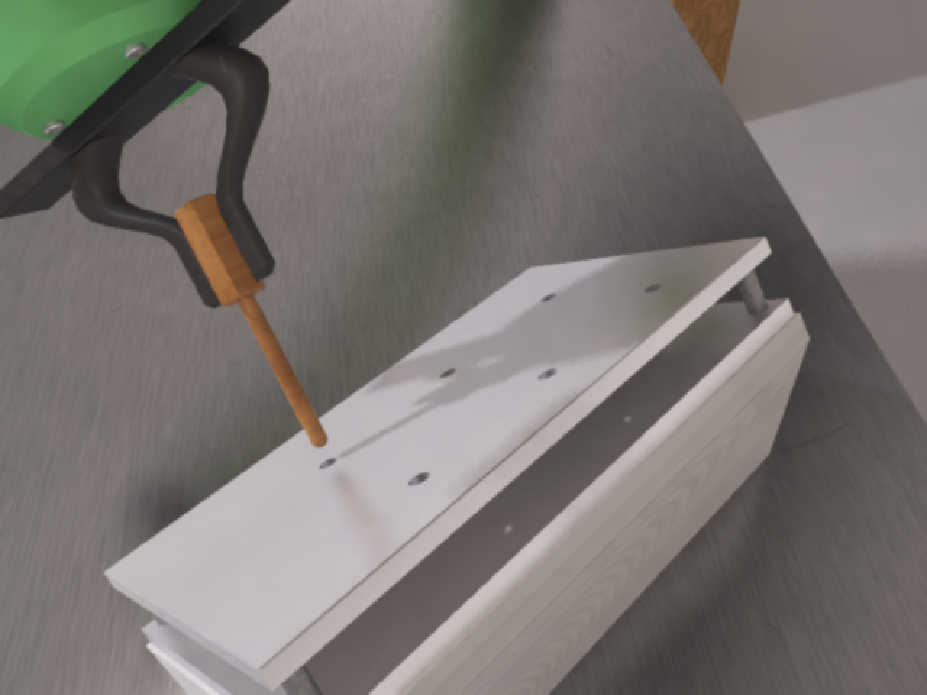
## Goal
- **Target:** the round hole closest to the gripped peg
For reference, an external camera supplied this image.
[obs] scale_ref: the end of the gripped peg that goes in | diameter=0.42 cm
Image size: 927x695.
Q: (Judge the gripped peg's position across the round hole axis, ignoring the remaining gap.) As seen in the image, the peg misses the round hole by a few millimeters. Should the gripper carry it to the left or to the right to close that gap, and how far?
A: To the left, 1 mm
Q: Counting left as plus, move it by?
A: 1 mm
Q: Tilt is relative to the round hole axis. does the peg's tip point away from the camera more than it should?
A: no
